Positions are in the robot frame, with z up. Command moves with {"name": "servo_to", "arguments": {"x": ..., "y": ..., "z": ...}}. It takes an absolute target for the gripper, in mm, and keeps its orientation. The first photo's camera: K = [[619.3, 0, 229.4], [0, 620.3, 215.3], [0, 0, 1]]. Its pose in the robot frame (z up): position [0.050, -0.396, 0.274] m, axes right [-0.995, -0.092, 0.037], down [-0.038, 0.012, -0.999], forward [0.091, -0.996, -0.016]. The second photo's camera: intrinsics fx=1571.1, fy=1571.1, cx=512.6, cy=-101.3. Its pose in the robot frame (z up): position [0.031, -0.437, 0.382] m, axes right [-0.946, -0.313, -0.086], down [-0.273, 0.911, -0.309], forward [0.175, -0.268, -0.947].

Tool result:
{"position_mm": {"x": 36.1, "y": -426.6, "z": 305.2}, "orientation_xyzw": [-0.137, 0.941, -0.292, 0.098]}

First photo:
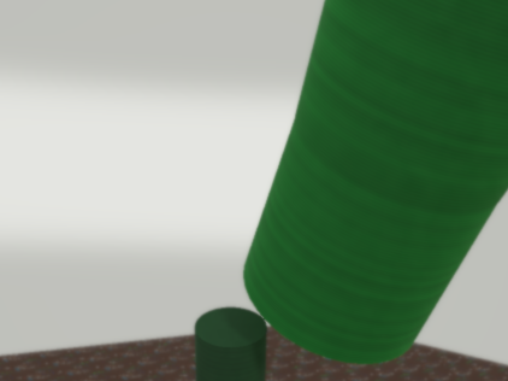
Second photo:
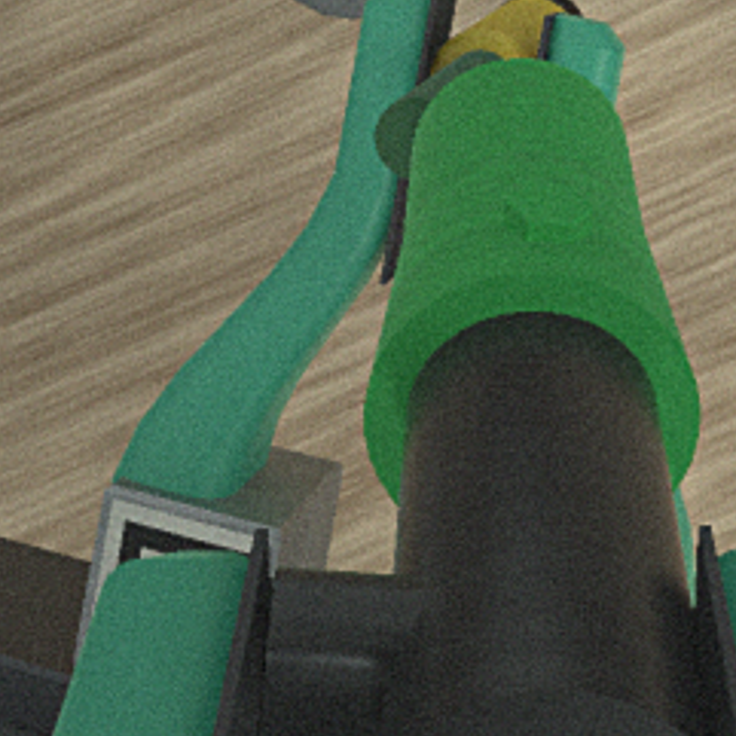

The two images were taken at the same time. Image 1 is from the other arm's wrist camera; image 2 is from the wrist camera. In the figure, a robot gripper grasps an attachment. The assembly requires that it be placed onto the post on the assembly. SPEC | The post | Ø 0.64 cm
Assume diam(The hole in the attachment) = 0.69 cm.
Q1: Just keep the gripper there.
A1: {"name": "servo_to", "arguments": {"x": 36.1, "y": -426.6, "z": 305.2}}
